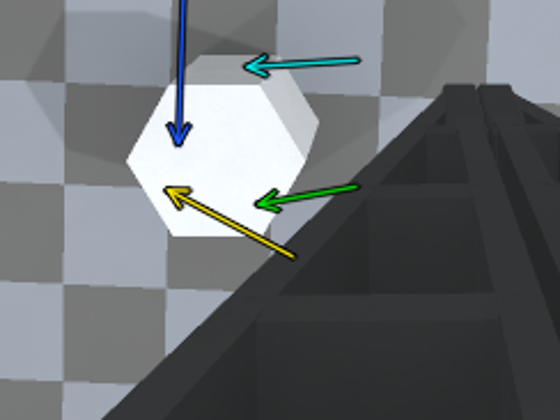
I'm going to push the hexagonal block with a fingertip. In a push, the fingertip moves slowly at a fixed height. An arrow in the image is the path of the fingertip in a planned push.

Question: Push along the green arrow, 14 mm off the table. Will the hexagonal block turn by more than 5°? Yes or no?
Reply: Yes
